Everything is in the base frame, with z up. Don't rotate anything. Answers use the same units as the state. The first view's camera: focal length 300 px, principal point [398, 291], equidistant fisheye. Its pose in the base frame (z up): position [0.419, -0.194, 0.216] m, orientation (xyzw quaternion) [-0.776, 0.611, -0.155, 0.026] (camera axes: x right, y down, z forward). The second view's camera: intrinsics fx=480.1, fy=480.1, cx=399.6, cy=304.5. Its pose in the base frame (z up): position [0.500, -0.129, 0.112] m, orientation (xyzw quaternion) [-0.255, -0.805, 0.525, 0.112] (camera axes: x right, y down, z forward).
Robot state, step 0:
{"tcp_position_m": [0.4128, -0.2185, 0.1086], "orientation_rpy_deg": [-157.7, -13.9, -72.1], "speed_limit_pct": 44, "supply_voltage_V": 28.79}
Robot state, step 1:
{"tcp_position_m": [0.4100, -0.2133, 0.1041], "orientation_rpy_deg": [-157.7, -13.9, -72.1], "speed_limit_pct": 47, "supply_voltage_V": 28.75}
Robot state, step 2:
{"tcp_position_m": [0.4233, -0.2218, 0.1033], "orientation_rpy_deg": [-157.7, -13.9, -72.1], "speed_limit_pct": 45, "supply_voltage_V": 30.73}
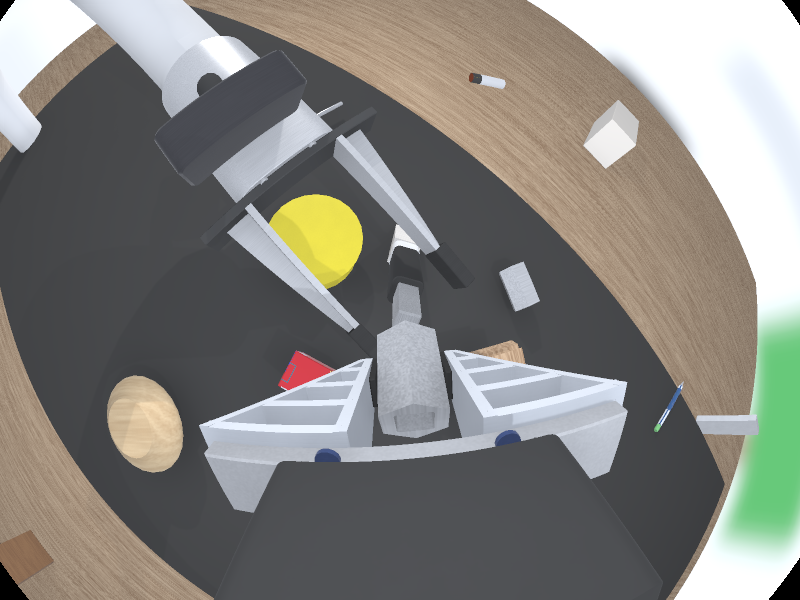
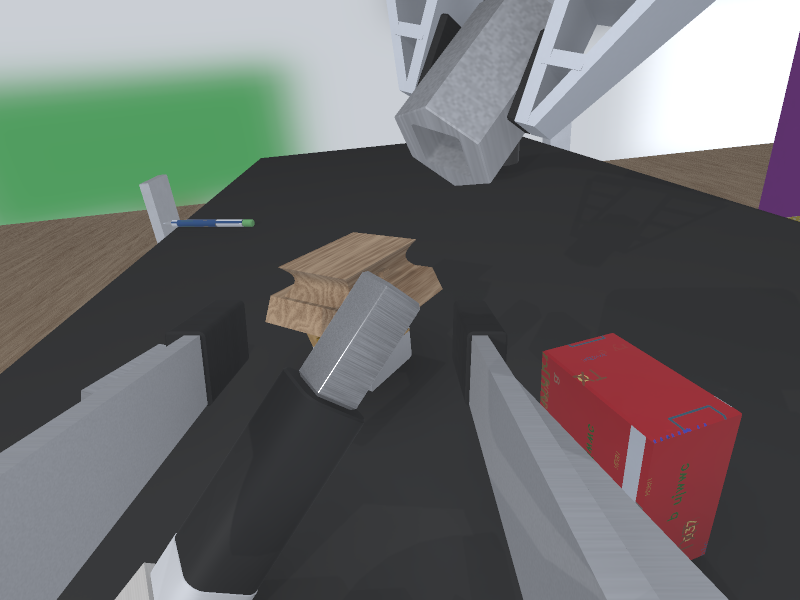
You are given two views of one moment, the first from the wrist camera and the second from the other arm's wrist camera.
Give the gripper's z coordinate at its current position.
0.1033
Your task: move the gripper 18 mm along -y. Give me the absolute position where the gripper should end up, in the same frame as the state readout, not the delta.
[0.4233, -0.2398, 0.1033]
